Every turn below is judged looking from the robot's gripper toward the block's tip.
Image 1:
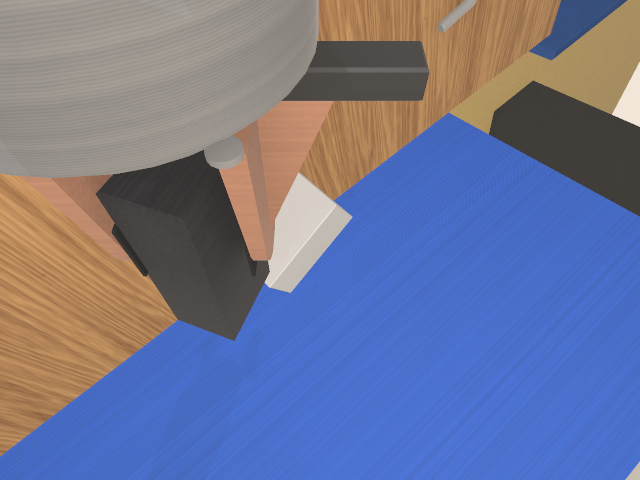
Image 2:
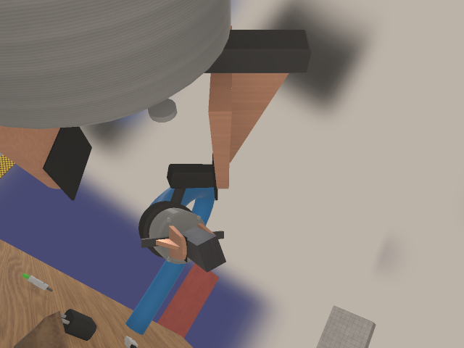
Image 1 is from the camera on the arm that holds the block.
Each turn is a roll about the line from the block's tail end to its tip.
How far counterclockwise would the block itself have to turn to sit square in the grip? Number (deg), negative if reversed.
20
